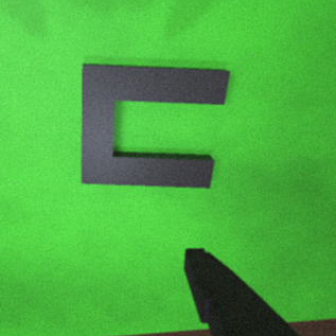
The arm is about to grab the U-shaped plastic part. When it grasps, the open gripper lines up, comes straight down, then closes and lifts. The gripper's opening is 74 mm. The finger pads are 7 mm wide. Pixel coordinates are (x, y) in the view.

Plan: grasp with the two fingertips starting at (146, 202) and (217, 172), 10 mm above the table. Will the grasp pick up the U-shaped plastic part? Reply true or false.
false
